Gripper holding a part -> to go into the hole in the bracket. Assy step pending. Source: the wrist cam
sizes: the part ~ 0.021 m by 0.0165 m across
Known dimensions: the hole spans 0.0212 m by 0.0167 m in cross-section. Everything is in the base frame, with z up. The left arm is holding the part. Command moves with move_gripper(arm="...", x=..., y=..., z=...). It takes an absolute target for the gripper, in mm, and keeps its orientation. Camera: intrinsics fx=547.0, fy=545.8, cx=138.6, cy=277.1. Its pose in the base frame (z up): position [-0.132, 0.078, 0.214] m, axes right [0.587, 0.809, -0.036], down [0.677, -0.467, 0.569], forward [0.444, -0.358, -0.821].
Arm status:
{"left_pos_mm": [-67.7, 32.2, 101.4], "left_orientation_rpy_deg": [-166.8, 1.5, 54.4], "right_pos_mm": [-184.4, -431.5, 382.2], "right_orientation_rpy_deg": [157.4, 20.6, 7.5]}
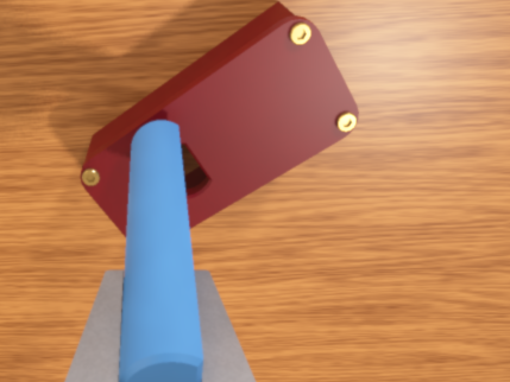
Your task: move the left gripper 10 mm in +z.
move_gripper(arm="left", x=-67.7, y=32.2, z=111.4)
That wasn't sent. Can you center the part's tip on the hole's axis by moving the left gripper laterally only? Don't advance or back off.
move_gripper(arm="left", x=-52.4, y=32.1, z=101.4)
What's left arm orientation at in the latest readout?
[-166.8, 1.5, 54.4]
